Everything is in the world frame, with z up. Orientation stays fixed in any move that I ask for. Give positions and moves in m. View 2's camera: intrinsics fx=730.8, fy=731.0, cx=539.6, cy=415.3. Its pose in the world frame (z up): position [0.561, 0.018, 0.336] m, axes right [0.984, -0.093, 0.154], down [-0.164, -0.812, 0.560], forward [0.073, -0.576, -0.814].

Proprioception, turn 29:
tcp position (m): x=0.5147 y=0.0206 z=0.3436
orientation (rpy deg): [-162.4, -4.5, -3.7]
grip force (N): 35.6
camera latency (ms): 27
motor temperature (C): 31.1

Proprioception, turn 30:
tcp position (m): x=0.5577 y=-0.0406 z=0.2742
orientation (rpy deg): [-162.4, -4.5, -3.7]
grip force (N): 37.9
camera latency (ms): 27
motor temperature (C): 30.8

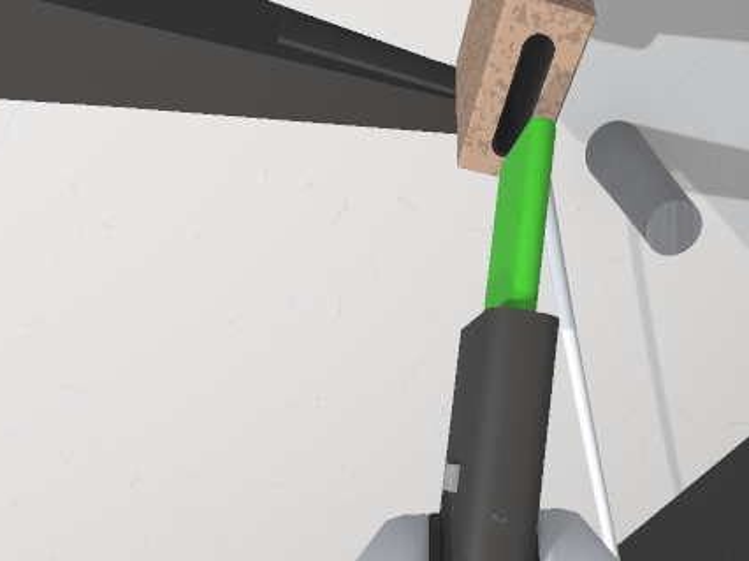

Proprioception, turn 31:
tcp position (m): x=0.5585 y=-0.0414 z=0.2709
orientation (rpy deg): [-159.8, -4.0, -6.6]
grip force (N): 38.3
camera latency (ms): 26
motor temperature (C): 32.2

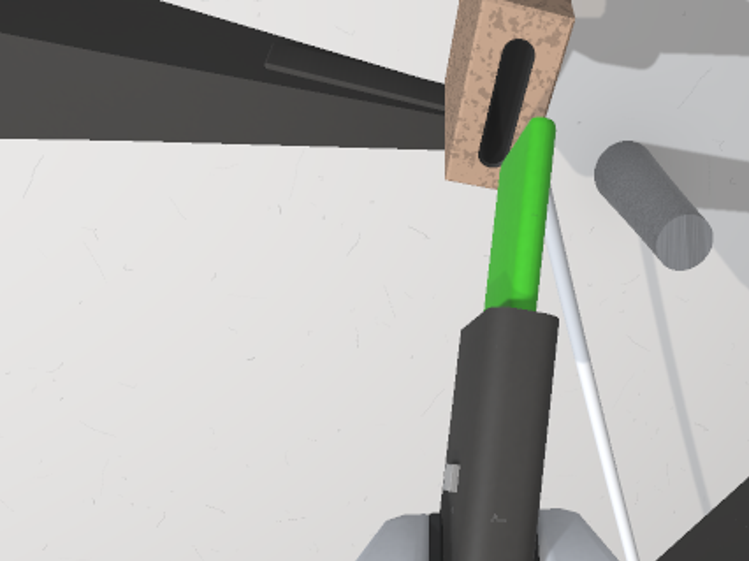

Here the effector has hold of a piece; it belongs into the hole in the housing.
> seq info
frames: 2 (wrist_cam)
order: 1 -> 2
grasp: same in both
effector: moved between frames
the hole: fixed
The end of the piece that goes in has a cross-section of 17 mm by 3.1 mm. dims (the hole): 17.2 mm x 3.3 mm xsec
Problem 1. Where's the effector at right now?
x=0.5585 y=-0.0414 z=0.2709
